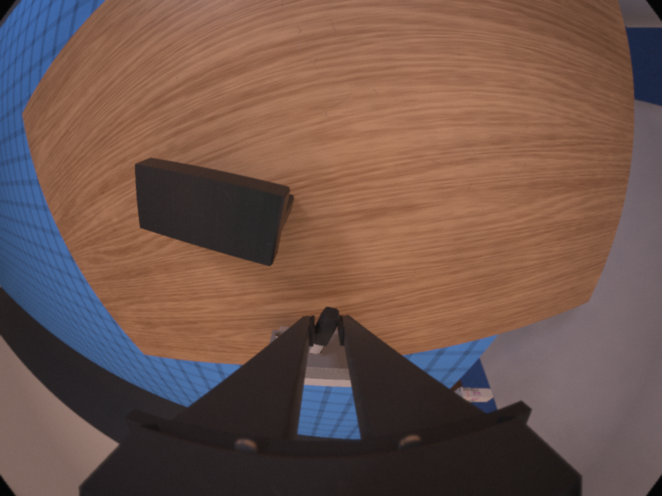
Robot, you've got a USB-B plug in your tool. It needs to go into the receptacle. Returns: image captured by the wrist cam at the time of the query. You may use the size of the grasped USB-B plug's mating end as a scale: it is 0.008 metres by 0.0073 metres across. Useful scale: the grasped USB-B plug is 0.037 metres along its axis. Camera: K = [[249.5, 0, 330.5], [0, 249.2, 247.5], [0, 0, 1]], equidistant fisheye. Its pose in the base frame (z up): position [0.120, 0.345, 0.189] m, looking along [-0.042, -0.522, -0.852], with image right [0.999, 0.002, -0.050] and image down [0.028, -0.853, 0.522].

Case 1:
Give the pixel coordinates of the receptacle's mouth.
[316, 349]
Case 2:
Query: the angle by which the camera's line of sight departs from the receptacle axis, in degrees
35°
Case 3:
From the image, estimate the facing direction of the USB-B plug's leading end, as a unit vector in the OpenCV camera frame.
[-0.32, 0.83, 0.46]
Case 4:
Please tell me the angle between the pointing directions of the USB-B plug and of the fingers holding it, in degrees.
64°
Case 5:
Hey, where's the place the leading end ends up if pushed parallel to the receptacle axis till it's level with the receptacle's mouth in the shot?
[315, 357]
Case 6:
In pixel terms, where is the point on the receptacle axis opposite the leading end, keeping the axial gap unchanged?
[316, 340]
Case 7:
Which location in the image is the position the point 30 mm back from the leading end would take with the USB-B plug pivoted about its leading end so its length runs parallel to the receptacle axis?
[312, 320]
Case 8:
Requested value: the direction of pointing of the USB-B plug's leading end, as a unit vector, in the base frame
[-0.32, -0.95, 0.06]
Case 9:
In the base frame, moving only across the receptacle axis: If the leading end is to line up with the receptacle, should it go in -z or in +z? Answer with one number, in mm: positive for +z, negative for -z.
-7.5
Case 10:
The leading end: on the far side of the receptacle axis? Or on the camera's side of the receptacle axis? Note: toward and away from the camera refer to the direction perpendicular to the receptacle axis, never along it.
Camera's side
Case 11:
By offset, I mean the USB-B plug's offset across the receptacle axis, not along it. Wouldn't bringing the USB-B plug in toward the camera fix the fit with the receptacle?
No
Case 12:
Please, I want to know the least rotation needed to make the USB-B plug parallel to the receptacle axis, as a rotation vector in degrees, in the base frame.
[3, 0, 19]
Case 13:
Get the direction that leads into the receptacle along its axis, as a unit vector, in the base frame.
[0.00, -1.00, 0.00]
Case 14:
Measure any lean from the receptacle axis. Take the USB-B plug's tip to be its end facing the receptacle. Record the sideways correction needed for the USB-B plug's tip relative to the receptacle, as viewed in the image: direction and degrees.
Right, 19°
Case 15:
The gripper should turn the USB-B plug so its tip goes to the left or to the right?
So the tip goes to the right.
